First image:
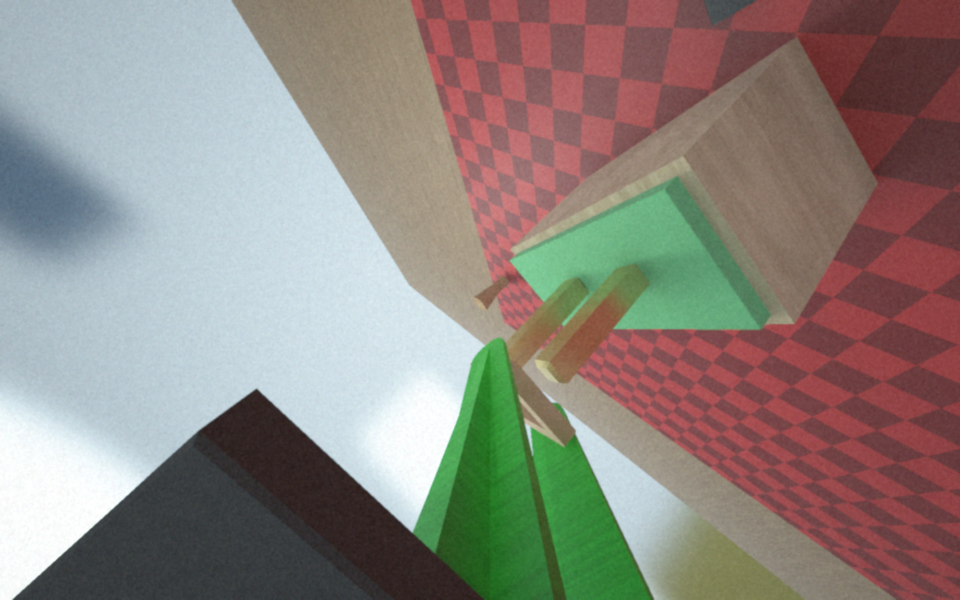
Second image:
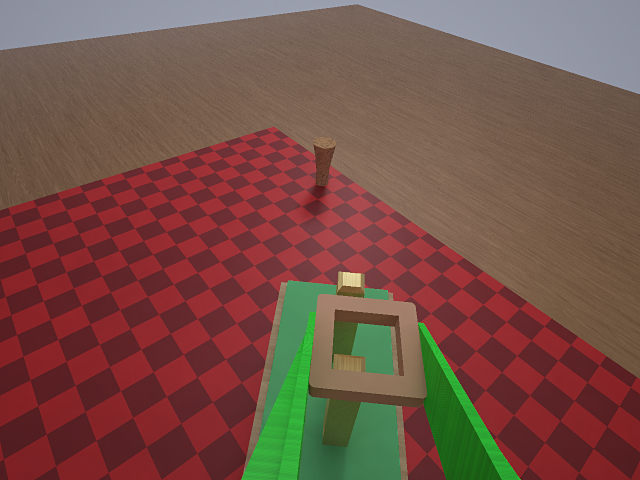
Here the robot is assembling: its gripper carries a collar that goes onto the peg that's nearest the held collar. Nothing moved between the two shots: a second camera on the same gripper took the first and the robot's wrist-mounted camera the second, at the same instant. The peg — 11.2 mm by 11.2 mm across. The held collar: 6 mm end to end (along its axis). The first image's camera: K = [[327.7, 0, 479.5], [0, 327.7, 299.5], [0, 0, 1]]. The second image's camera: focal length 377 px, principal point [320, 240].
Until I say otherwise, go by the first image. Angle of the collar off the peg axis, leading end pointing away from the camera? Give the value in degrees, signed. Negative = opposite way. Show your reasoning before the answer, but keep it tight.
If it were straight, the collar would be seen about 78° from end-on
It's seen about 78° from end-on
Its rear end leans 78 - 78 = 0°
So: 0
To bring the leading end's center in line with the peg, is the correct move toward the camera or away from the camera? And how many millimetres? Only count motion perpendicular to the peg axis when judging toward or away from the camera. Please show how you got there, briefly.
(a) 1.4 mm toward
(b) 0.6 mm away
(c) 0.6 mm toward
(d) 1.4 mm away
The first image: leading end at [523, 388], peg at [547, 374]
The second image: leading end at [364, 351], peg at [350, 367]
Let g be the gap along the axis, d the offset away from the first image's camera, and s the offset to the right in the first image
s ≈ -3.2 mm
In the first image it looks 9.7 mm out along the axis: 0.96 g + 0.28 d = 9.7
In the second image it looks 3.4 mm across the axis (right is positive): -0.61 d - 0.79 s = 3.4
Solving: g = 10.5 mm, d = -1.4 mm
So: d
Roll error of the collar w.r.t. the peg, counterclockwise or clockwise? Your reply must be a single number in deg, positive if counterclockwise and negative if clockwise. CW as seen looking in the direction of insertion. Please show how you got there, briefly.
Across its leading end, its midline runs from [494, 355] to [551, 419]
Matched to the peg, that would run from [494, 355] to [551, 419]
So it's rolled about 0°
So: 0
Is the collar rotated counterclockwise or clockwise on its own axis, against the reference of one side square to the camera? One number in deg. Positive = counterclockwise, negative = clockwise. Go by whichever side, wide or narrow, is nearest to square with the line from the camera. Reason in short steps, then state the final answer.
Across its leading end, its midline runs from [494, 355] to [551, 419]
Square to the camera, that would run from [490, 357] to [559, 421]
So it's rolled about 26° clockwise
So: -26
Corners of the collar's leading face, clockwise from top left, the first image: [479, 352], [514, 360], [578, 432], [530, 409]
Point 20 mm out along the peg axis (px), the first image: [513, 414]
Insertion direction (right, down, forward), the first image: [0.69, -0.66, 0.30]
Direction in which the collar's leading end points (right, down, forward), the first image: [0.69, -0.66, 0.30]
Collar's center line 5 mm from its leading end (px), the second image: [366, 343]
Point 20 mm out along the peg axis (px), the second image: [357, 334]
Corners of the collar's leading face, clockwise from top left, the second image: [317, 304], [410, 313], [422, 408], [307, 396]
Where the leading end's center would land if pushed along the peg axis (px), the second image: [360, 367]
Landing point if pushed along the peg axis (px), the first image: [541, 368]
